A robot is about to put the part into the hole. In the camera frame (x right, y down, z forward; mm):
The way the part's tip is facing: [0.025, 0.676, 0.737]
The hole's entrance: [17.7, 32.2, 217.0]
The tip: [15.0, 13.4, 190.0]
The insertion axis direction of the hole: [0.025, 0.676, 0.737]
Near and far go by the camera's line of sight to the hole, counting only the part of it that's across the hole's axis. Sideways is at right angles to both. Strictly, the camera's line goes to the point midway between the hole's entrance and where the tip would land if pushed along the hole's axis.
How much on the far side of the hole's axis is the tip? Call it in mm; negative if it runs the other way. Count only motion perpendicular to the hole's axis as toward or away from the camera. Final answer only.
-5
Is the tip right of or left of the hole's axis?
Left
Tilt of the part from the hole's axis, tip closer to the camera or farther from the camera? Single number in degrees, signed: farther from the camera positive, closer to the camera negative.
0.0
